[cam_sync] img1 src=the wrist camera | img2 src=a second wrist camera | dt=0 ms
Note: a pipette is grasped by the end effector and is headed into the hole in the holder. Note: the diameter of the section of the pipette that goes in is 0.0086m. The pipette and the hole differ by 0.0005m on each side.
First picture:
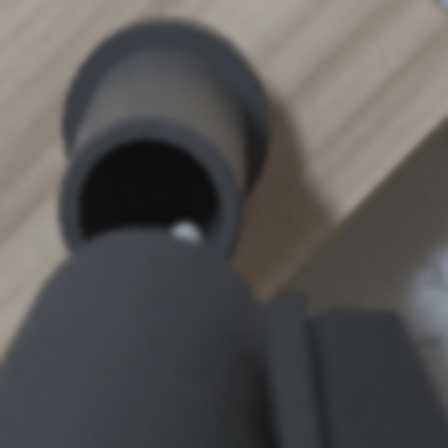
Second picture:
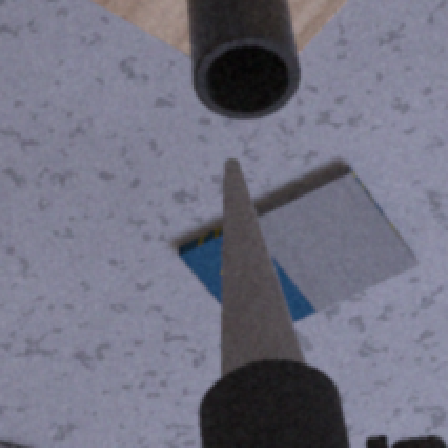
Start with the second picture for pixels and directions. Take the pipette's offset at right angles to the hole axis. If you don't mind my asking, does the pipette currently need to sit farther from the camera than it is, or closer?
closer

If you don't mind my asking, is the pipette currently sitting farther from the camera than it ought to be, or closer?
farther

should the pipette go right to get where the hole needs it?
yes

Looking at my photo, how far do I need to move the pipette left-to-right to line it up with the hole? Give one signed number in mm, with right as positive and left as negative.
+2.7 mm

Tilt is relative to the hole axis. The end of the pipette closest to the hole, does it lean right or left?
It leans left.
